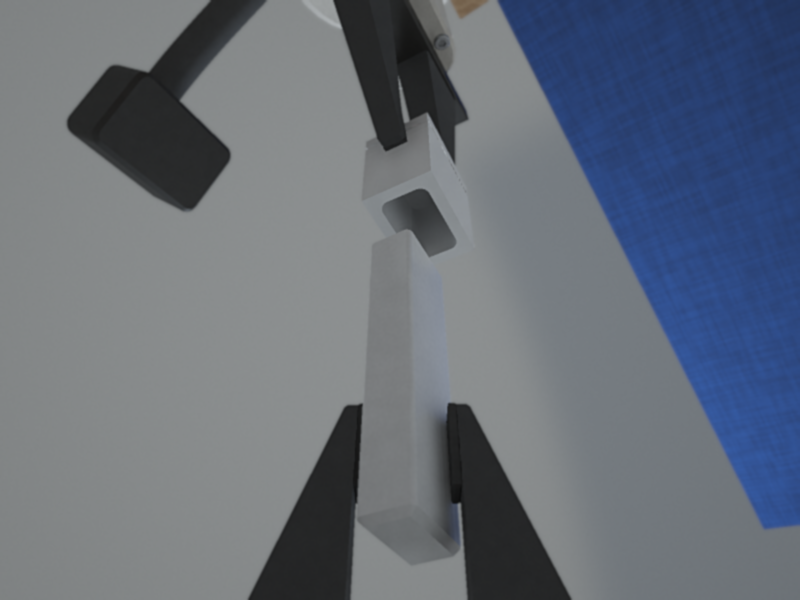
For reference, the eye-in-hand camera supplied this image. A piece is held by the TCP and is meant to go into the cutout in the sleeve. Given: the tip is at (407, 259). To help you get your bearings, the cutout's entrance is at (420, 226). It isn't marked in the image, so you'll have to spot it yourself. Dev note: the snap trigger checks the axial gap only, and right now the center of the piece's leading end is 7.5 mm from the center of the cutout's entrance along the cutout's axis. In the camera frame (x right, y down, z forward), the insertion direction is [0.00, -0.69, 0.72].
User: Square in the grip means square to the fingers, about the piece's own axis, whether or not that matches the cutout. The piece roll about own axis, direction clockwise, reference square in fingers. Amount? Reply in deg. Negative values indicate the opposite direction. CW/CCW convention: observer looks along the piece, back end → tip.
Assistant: -27
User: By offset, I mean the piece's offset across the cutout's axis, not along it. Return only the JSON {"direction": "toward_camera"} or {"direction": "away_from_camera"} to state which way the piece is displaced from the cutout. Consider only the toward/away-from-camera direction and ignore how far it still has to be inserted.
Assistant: {"direction": "away_from_camera"}
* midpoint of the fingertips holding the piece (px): (407, 412)
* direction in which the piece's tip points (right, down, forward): [0.00, -0.69, 0.72]
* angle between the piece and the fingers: 0 degrees
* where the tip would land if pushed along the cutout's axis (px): (407, 237)
